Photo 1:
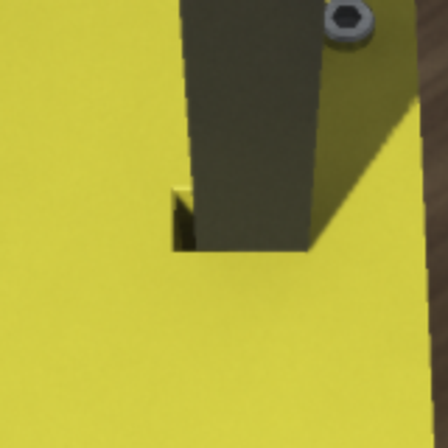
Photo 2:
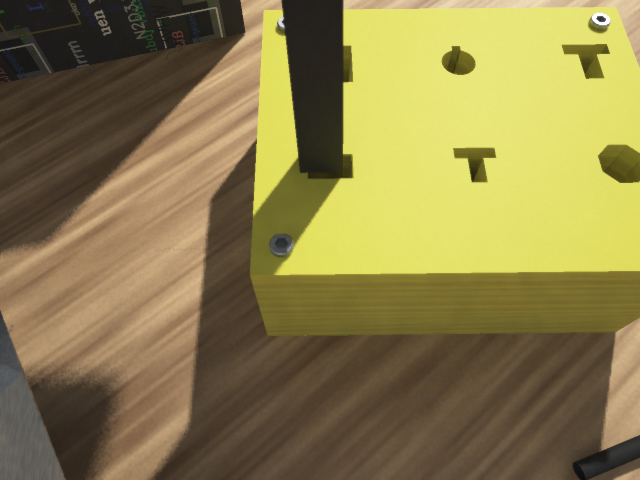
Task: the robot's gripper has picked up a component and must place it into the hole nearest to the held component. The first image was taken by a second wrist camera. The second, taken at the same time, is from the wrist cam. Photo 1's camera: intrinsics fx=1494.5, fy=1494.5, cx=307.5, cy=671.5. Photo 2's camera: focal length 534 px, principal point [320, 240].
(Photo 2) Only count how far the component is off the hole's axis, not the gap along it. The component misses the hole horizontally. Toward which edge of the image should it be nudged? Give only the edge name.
right

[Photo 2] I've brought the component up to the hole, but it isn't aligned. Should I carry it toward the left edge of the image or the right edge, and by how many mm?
The right edge, 2 mm

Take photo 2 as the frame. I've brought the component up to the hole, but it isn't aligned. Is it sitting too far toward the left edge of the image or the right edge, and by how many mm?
The left edge, 2 mm

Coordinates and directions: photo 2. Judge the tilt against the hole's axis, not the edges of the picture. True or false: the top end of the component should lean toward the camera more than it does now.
True

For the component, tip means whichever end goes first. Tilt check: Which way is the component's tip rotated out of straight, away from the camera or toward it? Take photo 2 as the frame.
The tip is rotated 5° toward the camera.

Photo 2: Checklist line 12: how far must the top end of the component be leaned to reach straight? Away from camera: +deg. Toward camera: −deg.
-5°

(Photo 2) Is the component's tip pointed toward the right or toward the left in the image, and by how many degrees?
Toward the right, 2°

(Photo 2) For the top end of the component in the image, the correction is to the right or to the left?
right
